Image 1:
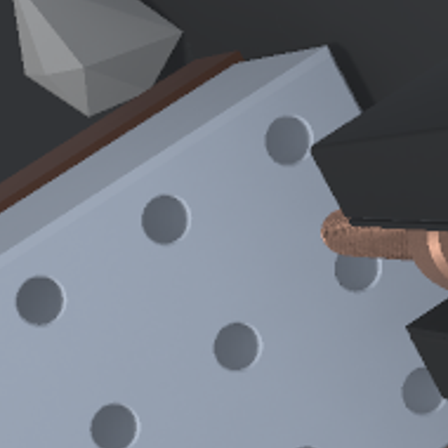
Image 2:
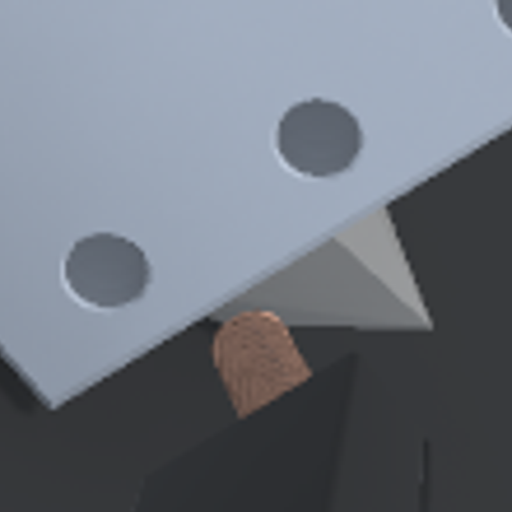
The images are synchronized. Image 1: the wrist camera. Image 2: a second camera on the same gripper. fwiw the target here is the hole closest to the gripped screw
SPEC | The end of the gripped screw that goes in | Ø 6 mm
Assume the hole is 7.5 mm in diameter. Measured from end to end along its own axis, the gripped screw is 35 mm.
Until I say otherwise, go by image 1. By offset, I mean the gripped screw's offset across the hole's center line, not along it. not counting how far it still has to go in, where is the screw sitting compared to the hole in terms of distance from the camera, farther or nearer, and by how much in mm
farther, 2.8 mm
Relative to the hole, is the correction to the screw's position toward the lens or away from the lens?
Toward the lens
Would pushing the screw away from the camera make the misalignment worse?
Yes
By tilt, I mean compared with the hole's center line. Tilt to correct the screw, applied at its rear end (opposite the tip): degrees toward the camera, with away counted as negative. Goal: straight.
-19°
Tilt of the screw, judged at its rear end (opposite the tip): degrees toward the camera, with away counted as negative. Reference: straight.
19°
